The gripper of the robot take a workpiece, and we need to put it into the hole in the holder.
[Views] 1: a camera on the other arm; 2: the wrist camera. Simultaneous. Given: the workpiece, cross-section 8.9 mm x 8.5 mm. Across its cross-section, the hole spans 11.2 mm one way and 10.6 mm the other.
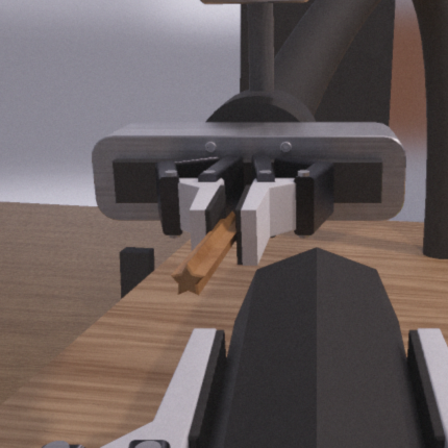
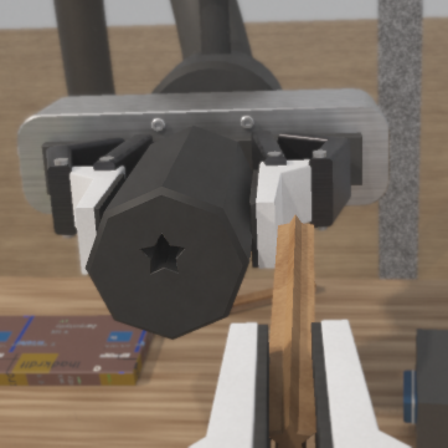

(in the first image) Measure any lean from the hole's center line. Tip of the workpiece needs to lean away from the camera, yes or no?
Yes

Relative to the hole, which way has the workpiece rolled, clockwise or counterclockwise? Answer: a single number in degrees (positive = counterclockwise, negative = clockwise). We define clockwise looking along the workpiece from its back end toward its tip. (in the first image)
0

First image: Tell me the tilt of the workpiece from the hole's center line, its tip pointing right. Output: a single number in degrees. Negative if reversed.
-5

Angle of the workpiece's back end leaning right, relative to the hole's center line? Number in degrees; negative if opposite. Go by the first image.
+5
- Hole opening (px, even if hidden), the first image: (319, 306)
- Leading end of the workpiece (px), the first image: (187, 281)
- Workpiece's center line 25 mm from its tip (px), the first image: (208, 255)
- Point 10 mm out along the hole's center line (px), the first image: (319, 286)
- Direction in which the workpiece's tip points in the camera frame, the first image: [-0.04, 0.18, -0.98]
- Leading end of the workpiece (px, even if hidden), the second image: (295, 229)
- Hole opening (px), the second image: (163, 255)
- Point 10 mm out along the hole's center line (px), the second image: (156, 271)
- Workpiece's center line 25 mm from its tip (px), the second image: (294, 289)
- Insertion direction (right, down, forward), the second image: [-0.02, -0.25, 0.97]
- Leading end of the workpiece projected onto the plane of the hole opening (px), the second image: (295, 227)
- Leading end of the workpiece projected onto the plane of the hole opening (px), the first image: (186, 284)
